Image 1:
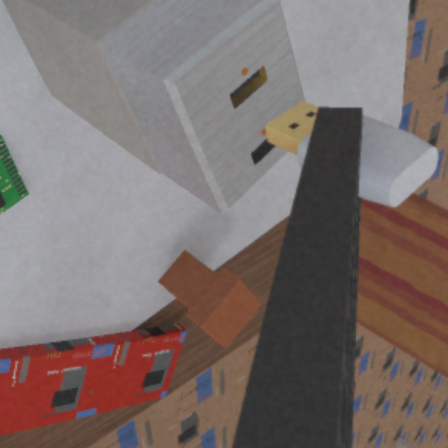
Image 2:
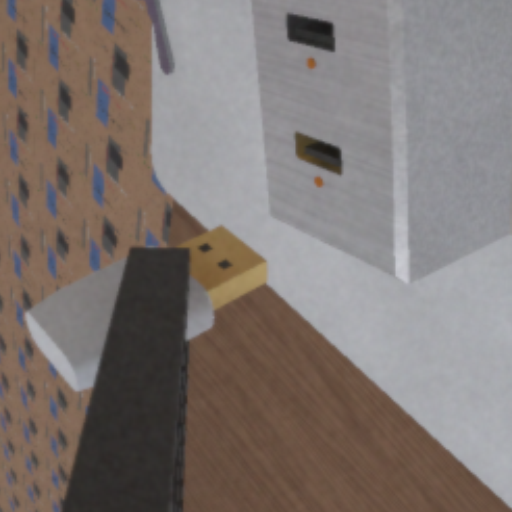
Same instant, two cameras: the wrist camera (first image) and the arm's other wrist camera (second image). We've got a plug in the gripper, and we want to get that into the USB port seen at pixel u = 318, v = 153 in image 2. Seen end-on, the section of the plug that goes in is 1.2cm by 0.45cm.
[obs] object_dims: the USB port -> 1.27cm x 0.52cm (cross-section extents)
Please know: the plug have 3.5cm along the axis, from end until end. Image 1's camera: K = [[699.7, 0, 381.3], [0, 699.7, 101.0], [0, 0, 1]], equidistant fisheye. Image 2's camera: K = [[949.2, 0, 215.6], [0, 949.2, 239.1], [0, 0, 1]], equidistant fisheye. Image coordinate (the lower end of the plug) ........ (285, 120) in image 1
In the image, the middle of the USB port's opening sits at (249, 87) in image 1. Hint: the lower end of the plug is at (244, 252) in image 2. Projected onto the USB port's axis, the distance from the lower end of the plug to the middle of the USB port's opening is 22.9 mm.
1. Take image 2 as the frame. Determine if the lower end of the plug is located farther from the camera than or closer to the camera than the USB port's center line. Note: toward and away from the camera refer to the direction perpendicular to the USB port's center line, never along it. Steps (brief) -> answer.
Image 2: leading end at (244, 252), USB port at (318, 153)
Image 1: leading end at (285, 120), USB port at (249, 87)
Let g be the gap along the axis, d the offset away from image 2's camera, and s the offset downward in image 2
s ≈ 11.1 mm
In image 2 it looks 16.1 mm out along the axis: 0.81 g + 0.58 d - 0.02 s = 16.1
In image 1 it looks 3.0 mm across the axis (down is positive): -1.0 d - 0.07 s = 3.0
Solving: g = 22.9 mm, d = -3.8 mm
Final answer: Closer
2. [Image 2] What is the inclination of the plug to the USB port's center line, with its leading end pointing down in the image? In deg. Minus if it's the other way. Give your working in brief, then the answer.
Leading end at (244, 252)
30 mm back along its center line: (81, 335)
If it were straight, that would be at (77, 319)
The difference has a component of 16.6 px down in the image
At about 6.84 px/mm, that's 16.6 / 6.84 = 2.4 mm
Its tail end leans asin(2.4 / 30) = 5° that way, so its leading end points up in the image
Final answer: -5
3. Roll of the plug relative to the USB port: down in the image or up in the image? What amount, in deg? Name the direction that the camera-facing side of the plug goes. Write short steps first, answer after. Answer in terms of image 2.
Across its leading end, its midline runs from (244, 241) to (245, 263)
Matched to the USB port, that would run from (242, 240) to (247, 264)
So it's rolled about 11° down in the image
Final answer: 11 degrees down
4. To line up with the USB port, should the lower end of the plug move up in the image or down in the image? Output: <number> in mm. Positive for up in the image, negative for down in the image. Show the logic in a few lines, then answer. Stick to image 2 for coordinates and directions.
Leading end at (244, 252), USB port at (318, 153)
Gap along the axis ≈ 22.9 mm
Pushed straight in, it lands at (352, 208)
Its miss has a component of 64.2 px down in the image
Scale that way ≈ 5.79 px/mm
Offset = 64.2 / 5.79 = 11.1 mm
Final answer: 11.1
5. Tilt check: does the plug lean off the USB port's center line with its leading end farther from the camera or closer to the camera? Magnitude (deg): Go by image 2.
3 degrees closer
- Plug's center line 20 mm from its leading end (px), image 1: (354, 150)
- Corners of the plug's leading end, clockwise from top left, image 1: (264, 125), (302, 99), (305, 116), (267, 142)
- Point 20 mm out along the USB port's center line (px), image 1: (307, 116)
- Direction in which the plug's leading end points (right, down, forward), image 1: [-0.78, -0.29, 0.55]
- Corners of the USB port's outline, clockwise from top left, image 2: (294, 130), (341, 148), (342, 176), (296, 157)
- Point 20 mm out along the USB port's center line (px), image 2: (224, 186)
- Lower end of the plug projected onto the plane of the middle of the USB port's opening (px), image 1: (216, 84)
